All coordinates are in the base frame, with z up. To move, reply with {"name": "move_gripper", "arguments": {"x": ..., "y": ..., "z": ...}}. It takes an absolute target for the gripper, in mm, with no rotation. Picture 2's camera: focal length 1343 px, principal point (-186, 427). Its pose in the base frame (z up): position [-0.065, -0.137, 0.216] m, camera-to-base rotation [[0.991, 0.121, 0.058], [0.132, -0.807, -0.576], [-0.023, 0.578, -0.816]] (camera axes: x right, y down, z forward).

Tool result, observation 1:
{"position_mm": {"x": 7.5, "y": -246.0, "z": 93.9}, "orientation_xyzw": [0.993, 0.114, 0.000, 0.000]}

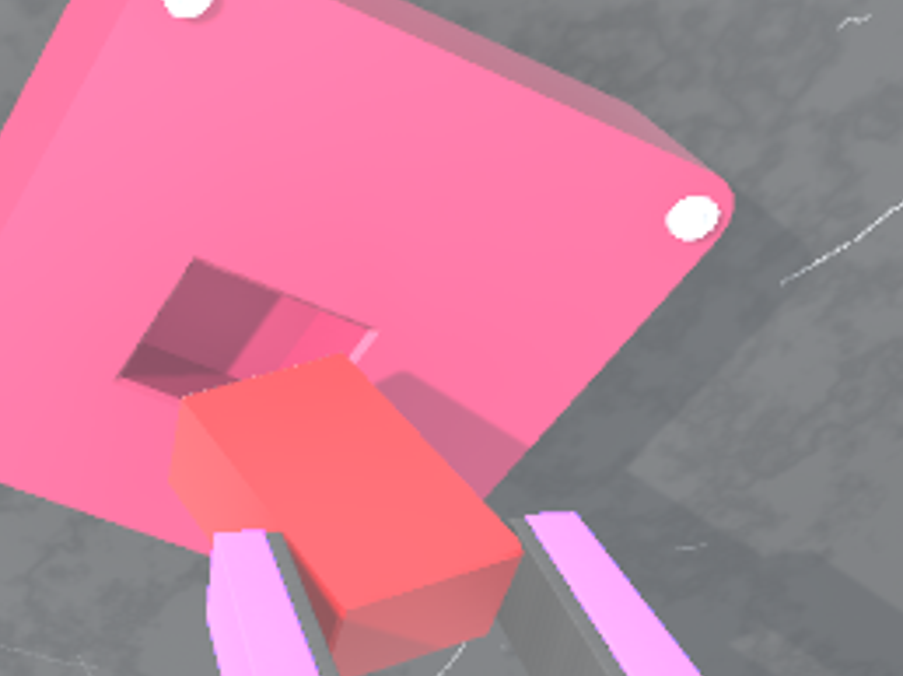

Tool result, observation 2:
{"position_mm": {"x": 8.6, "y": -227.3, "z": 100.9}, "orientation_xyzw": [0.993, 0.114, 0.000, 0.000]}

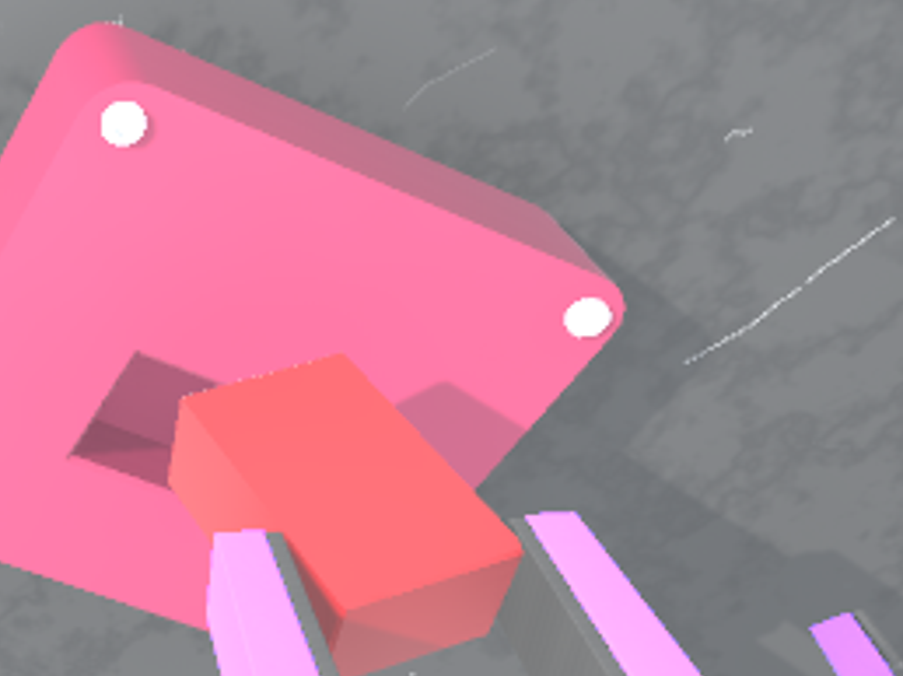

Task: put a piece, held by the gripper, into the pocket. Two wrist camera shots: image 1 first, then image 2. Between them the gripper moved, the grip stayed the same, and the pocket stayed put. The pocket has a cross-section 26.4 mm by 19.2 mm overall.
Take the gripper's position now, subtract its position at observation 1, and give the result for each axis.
{"x": 1.1, "y": 18.7, "z": 7.0}
